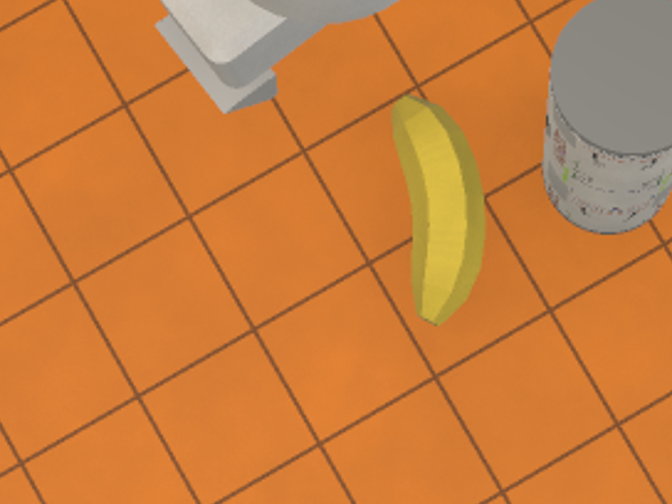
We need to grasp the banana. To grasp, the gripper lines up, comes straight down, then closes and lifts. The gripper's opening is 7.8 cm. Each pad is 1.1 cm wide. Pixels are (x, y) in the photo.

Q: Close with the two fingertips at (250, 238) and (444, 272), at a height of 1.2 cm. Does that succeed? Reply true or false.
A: false
